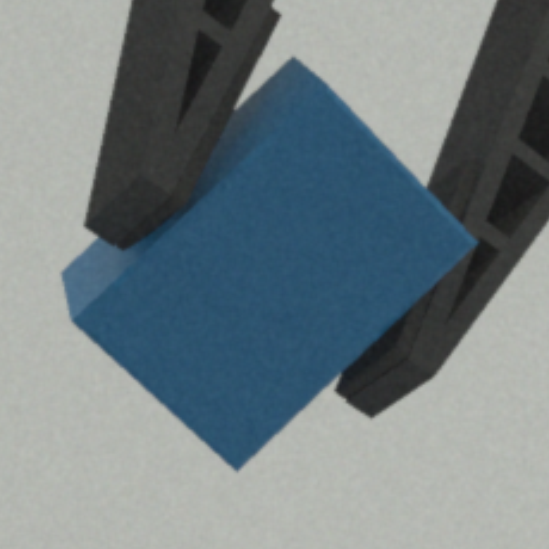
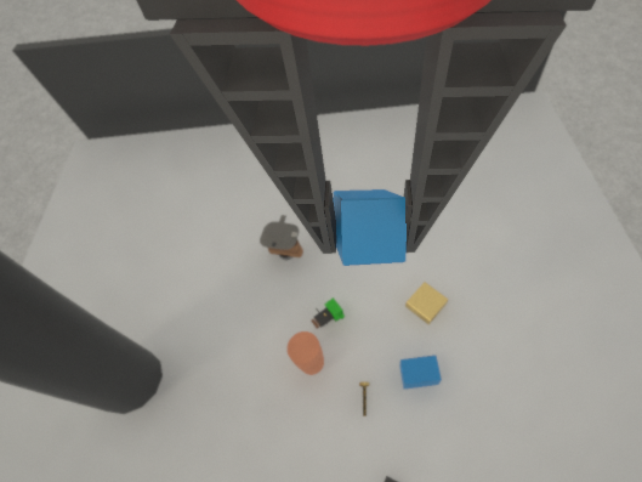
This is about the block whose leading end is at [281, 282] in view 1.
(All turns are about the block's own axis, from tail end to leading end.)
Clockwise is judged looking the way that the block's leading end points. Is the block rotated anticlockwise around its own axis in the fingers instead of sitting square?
yes
